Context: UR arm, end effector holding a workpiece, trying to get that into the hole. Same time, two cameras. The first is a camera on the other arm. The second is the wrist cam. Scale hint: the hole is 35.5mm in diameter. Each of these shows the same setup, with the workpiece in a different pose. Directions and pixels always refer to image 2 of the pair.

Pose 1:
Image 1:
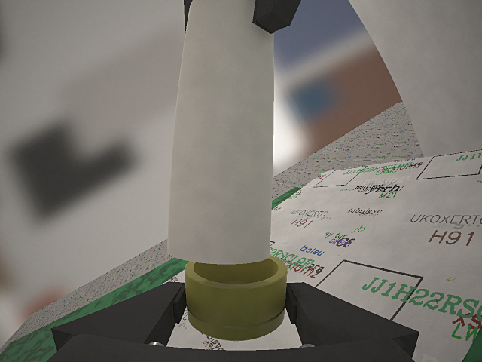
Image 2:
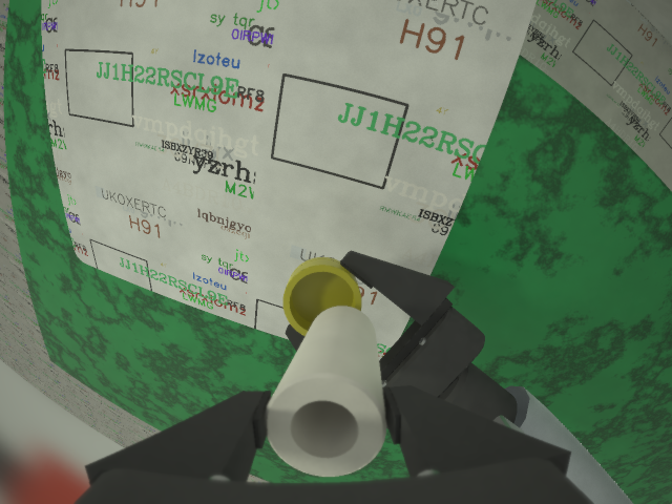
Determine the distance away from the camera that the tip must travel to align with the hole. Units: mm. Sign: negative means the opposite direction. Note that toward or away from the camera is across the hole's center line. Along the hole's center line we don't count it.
-16
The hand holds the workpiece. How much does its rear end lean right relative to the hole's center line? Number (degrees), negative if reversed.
-5

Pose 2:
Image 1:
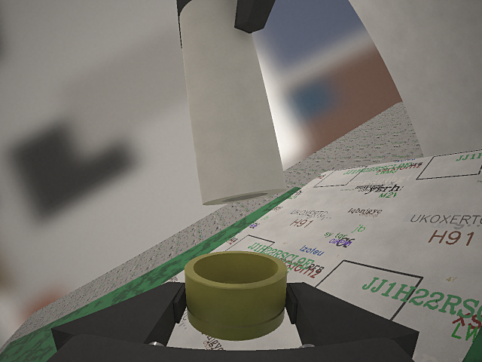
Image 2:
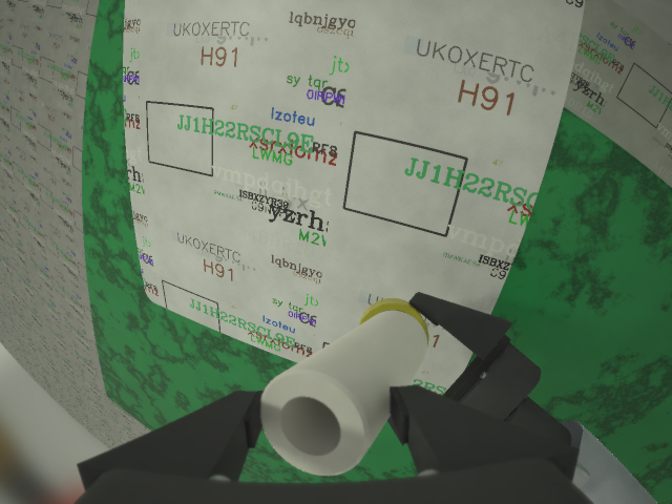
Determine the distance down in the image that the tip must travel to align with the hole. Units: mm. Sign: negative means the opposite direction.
5
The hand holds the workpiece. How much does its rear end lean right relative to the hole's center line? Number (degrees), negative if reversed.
-16

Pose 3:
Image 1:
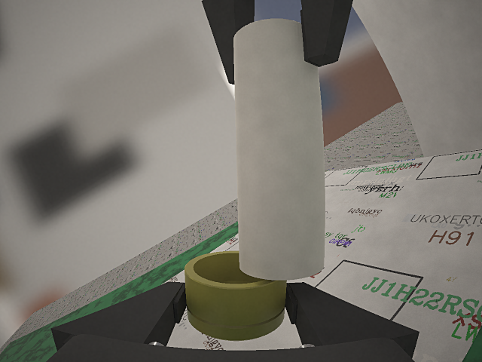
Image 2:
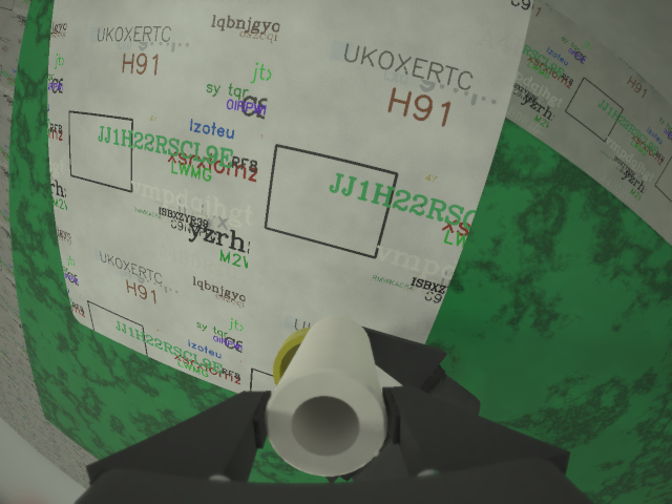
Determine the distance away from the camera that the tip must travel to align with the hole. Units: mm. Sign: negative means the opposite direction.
14
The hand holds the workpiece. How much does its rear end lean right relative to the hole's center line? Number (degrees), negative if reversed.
-3

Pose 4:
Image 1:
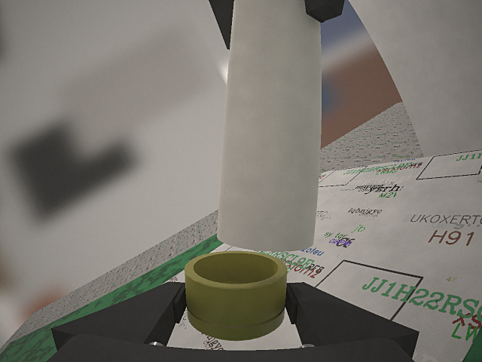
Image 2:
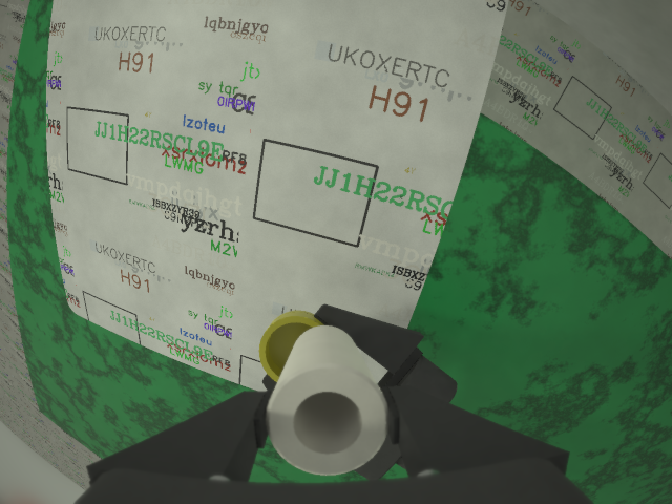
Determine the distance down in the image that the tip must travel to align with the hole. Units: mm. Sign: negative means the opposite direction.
1
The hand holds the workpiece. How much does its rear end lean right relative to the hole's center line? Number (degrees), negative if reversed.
0

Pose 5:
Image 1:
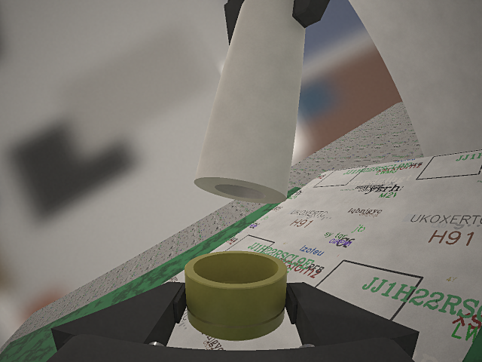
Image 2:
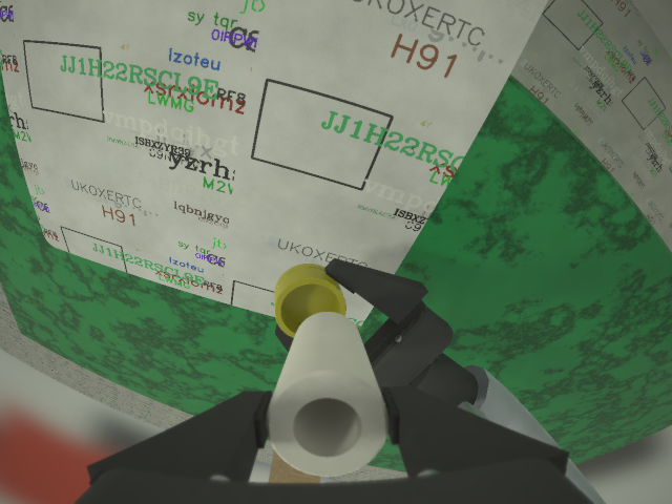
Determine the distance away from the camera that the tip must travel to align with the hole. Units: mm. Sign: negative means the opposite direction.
-4
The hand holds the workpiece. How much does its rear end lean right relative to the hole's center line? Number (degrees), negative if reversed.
-4

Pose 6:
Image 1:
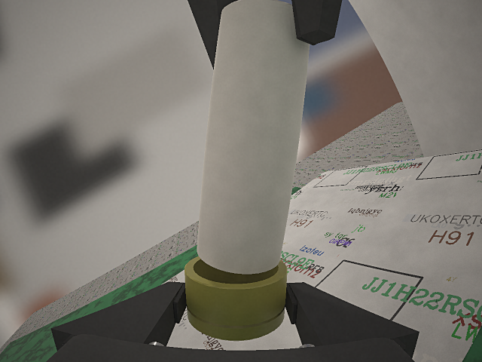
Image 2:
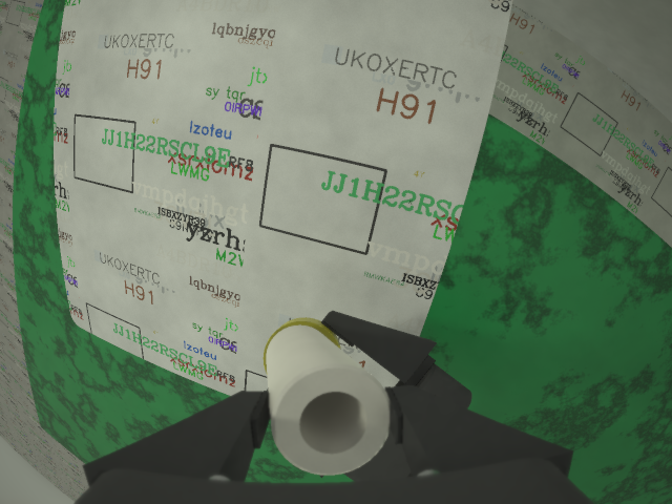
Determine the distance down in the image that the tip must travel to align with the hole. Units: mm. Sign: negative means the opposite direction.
2
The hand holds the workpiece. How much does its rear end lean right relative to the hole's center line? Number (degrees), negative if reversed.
10
